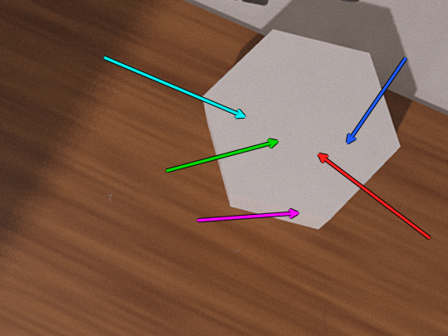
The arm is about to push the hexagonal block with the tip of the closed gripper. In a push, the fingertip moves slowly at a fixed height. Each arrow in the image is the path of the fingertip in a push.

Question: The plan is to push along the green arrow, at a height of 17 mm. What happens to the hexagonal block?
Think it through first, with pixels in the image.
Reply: The push goes from [167, 170] to [276, 141].
In the image, it goes mostly right.
The center of mass is at [296, 133].
The push's line passes through the center of mass.
Pushing right, through the center of mass, slides it with almost no turn.
Answer: It slides along with almost no turn.
